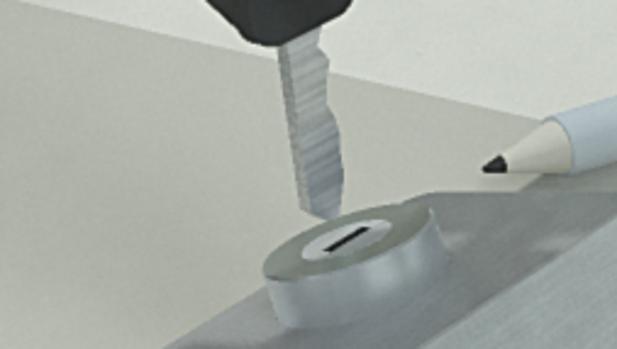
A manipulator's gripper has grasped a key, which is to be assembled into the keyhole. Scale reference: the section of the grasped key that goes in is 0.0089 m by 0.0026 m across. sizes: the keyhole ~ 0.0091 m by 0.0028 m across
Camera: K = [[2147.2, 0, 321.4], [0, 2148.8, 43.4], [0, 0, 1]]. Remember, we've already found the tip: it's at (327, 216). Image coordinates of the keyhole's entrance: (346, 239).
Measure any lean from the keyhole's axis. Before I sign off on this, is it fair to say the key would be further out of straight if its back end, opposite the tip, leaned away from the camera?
No

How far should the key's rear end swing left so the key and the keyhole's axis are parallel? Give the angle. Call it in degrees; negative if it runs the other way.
+10.0

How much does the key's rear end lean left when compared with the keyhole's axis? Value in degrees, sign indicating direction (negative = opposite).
-10.0

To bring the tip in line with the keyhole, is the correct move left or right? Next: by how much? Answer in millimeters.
Right, 1.6 mm

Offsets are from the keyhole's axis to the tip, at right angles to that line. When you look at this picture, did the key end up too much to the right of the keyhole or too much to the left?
left
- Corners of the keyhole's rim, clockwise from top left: (320, 252), (360, 227), (372, 227), (331, 252)
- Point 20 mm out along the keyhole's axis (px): (306, 122)
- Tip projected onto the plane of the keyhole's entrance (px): (336, 241)
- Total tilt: 14.7°
